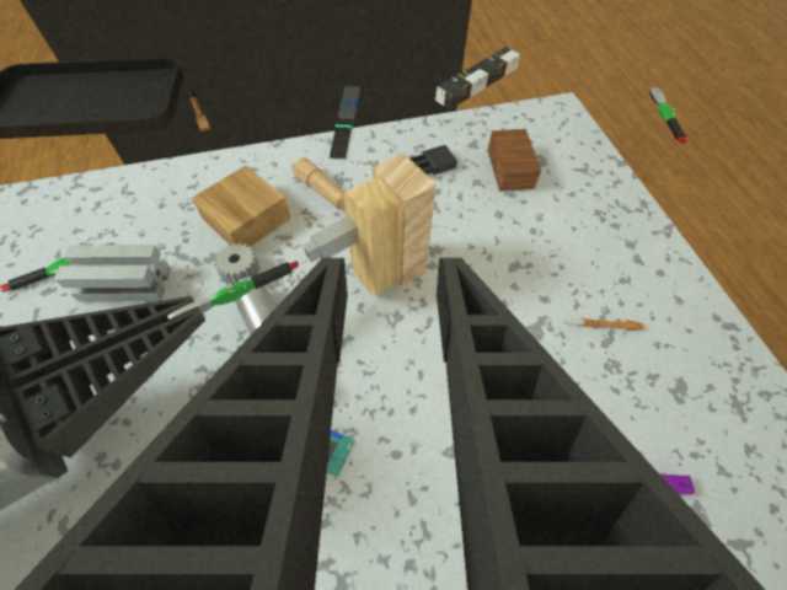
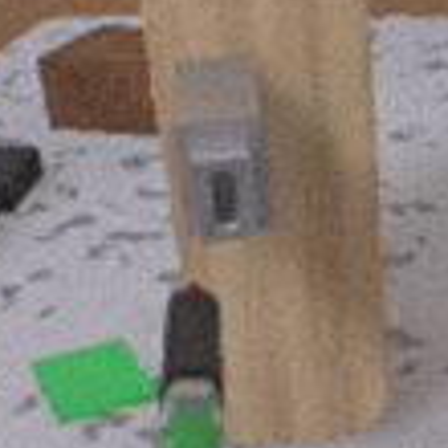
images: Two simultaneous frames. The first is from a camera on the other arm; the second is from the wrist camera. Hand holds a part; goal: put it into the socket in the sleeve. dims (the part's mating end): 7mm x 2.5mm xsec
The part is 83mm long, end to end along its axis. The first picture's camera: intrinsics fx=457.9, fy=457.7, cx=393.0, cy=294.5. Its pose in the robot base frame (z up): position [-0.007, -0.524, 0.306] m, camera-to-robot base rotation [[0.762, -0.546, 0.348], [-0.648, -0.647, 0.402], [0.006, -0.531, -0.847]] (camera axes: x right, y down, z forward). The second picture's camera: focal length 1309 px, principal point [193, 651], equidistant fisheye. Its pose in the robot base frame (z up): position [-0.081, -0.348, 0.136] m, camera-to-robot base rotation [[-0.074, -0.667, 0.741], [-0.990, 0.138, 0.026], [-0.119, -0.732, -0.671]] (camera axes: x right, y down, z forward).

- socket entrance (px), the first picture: [307, 254]
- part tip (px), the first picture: [297, 263]
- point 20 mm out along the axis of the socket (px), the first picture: [279, 269]
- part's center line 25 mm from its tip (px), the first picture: [262, 279]
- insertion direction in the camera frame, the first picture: [0.80, -0.50, 0.32]
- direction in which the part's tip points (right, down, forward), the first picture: [0.79, -0.42, 0.44]
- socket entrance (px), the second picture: [225, 199]
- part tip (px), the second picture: [193, 308]
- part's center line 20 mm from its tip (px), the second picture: [192, 369]
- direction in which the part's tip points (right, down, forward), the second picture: [0.00, -0.56, 0.83]
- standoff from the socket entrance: 6 mm
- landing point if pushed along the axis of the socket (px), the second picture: [193, 285]
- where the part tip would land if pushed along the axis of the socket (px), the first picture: [305, 259]

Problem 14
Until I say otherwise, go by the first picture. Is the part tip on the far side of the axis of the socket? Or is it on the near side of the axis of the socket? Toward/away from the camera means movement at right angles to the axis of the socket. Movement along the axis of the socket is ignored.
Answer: far side

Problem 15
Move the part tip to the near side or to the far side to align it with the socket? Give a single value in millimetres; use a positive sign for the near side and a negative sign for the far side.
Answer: +12

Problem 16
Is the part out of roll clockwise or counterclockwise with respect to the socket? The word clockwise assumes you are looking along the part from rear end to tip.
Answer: clockwise

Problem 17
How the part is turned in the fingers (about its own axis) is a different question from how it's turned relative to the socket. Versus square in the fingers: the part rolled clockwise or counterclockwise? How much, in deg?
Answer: 0 degrees

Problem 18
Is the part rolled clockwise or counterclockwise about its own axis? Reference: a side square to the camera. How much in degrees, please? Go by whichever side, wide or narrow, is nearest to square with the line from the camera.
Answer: Unclear from this view: somewhere between 20 degrees counterclockwise and 73 degrees counterclockwise. A closer look or another angle would help.

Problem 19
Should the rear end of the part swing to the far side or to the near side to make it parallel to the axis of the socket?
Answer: far side

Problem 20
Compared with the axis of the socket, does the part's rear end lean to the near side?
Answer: yes
